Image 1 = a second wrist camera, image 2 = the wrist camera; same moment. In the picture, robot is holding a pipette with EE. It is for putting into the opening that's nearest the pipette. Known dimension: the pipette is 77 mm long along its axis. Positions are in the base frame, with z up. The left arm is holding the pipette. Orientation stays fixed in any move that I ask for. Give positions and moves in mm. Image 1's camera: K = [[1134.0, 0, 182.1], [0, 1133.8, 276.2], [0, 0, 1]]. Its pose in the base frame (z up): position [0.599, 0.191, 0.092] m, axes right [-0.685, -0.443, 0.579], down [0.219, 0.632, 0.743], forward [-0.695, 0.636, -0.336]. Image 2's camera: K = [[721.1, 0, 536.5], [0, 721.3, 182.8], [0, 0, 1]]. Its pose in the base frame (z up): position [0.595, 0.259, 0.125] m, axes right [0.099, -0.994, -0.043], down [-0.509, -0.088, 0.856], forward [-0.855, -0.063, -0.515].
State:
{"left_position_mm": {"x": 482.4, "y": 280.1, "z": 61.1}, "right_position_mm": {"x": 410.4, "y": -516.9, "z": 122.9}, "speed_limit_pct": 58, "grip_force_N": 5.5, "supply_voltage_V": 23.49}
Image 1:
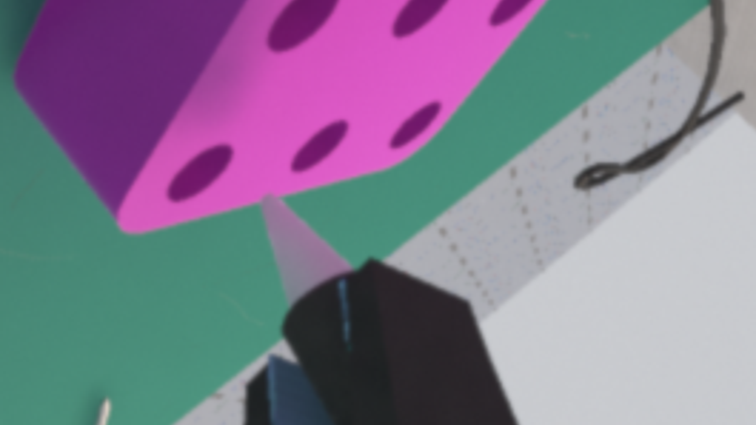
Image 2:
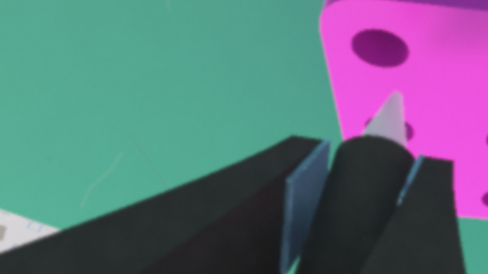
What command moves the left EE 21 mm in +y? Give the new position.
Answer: {"x": 482.4, "y": 301.1, "z": 61.1}
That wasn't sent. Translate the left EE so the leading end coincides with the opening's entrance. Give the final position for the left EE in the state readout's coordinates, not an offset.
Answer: {"x": 484.6, "y": 284.7, "z": 51.4}
